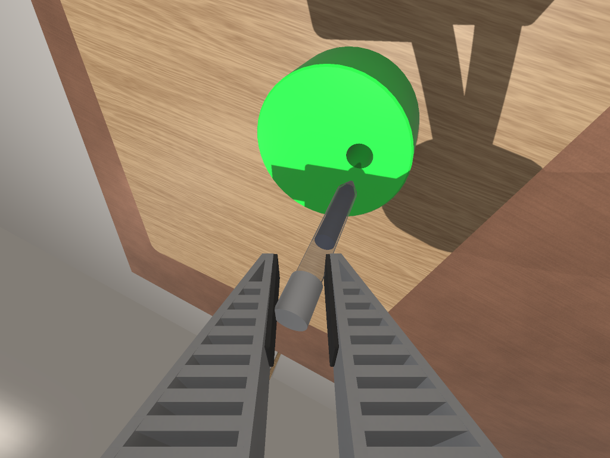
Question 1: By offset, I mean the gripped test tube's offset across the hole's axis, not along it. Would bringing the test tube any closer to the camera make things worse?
No
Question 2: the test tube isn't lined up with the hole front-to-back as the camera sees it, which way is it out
back, away from the camera
